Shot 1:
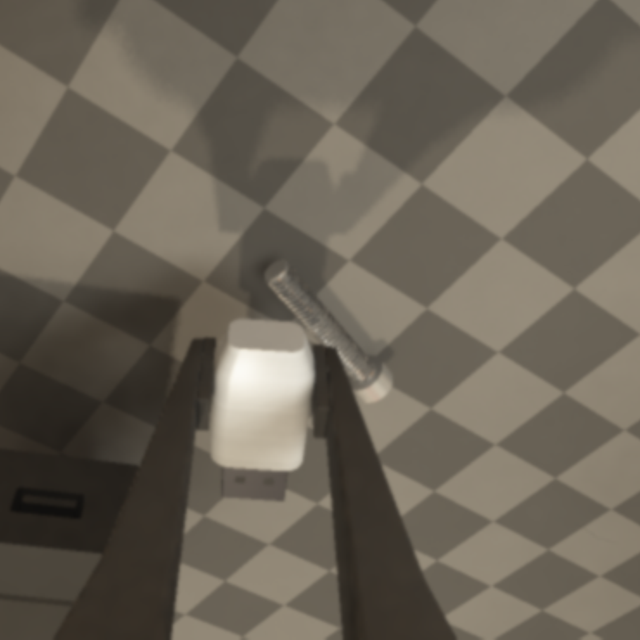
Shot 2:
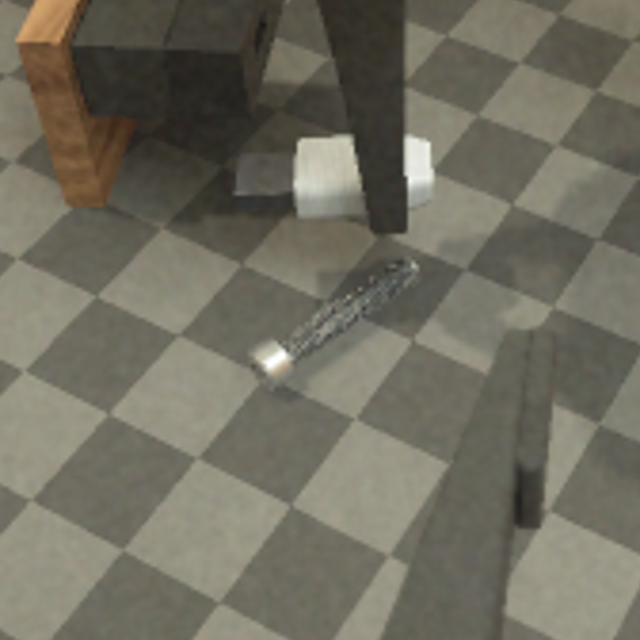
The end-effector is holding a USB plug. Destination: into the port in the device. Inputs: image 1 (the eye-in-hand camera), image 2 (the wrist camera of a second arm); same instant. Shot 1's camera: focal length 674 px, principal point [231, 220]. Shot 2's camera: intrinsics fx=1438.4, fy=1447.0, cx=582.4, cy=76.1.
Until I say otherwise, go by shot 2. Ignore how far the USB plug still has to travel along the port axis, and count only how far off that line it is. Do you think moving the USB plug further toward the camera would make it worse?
Yes
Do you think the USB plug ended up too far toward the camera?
Yes
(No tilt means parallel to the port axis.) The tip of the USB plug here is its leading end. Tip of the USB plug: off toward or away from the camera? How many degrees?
Toward, 5°
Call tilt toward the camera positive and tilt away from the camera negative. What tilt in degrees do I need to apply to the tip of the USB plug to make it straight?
-5°
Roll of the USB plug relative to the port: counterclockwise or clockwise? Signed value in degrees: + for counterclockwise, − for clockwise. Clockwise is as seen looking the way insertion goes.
-2
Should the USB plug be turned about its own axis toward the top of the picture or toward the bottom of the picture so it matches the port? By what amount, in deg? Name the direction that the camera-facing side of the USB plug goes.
down, 2°
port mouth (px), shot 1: [48, 502]
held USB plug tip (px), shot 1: [252, 490]
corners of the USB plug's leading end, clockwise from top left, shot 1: [222, 478], [284, 482], [284, 502], [220, 498]
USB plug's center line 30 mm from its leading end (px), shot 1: [262, 375]
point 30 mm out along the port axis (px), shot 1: [53, 382]
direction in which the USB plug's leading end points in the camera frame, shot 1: [-0.04, 0.85, 0.52]
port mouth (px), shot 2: [259, 36]
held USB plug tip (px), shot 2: [237, 182]
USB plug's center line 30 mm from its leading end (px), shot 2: [388, 173]
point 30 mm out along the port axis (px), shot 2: [397, 42]
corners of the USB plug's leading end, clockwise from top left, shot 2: [238, 153], [241, 169], [236, 211], [233, 195]
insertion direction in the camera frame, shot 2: [-1.00, -0.04, 0.00]
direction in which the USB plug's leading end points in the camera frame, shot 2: [-0.99, 0.05, -0.09]
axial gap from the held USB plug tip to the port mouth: 2.1 mm
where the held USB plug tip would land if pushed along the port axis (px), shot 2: [227, 181]
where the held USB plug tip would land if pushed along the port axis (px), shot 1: [250, 497]
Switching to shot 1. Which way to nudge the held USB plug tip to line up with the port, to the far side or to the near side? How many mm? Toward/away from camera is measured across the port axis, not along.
near side, 7.6 mm
